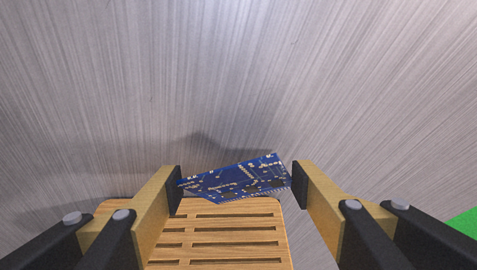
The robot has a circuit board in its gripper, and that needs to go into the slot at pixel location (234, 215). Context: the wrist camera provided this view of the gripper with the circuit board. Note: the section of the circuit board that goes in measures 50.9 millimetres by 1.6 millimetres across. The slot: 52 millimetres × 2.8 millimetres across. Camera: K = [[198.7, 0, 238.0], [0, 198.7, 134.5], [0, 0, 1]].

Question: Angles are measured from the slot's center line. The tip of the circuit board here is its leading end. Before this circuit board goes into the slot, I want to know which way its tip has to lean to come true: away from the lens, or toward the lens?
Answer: Toward the lens

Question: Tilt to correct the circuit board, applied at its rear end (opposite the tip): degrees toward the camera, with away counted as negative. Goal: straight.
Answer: -18.5°

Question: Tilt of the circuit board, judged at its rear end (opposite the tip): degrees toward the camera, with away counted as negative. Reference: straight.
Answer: 18.5°

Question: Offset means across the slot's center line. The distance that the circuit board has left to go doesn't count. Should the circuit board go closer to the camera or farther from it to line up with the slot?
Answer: Closer

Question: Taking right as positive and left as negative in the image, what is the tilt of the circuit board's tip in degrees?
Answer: 23.4°

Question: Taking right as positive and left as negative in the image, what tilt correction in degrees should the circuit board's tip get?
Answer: -23.4°

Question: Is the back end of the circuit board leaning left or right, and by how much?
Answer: Left, 23.4°

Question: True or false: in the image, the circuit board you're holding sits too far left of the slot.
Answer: False
